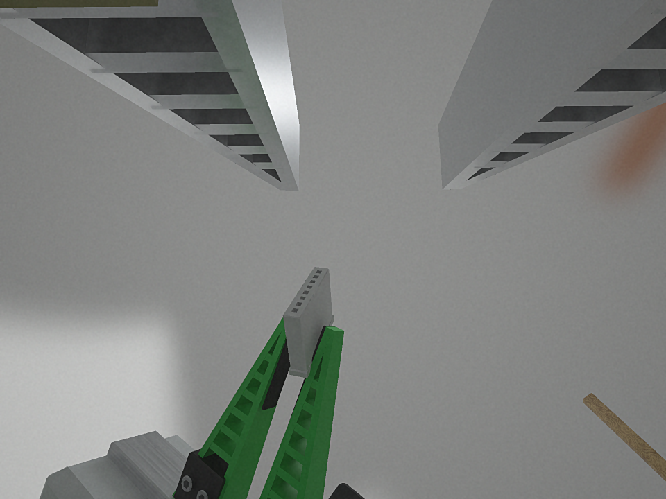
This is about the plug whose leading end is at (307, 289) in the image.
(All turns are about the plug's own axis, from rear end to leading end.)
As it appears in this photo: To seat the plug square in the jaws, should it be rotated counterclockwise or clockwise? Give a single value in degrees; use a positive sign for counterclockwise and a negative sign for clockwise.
-18
